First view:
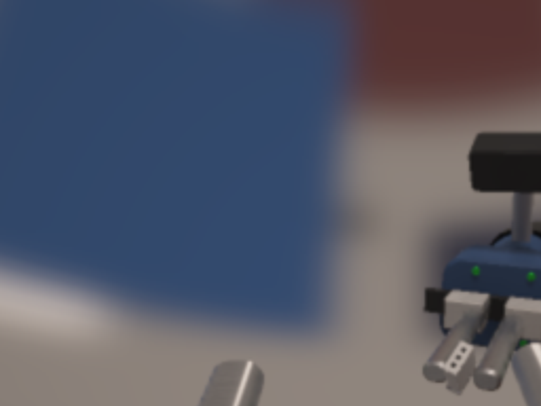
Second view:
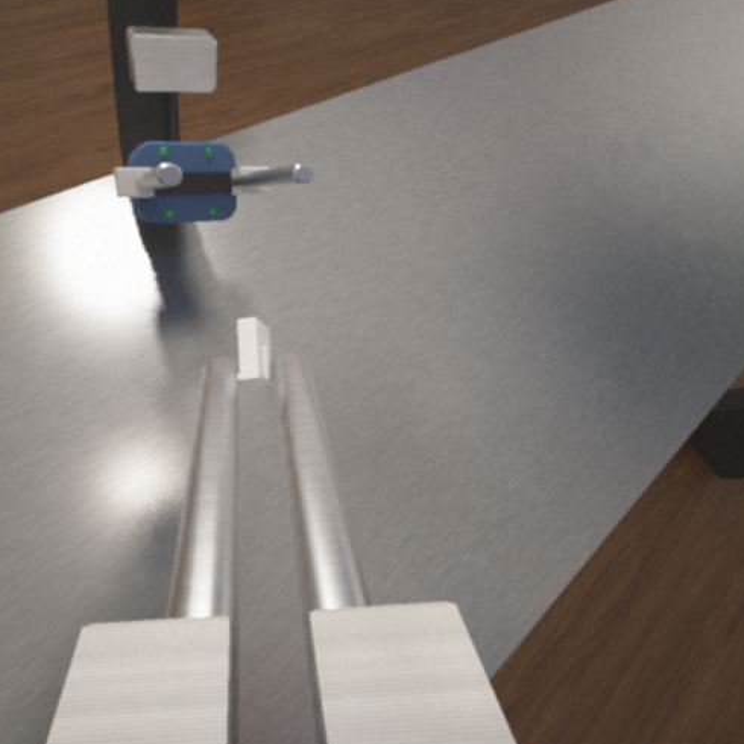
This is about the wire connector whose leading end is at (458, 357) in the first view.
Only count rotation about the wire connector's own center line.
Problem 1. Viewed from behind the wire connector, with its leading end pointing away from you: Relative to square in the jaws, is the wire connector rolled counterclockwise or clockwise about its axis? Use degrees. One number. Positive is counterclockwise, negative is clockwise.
19.0
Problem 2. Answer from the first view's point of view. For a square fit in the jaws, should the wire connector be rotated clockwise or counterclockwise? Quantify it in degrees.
19.0° counterclockwise
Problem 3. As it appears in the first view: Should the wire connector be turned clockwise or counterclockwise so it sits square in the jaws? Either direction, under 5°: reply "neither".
counterclockwise
